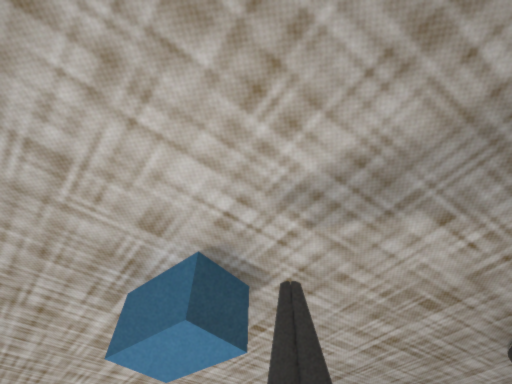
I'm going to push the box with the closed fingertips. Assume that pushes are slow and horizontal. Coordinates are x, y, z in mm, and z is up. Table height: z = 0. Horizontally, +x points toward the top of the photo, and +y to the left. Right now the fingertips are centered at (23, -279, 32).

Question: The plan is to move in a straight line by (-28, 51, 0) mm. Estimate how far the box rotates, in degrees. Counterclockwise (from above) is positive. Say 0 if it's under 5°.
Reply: 14

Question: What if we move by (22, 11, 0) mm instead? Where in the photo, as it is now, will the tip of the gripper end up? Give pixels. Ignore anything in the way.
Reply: (264, 252)

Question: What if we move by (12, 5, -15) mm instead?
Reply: (278, 239)
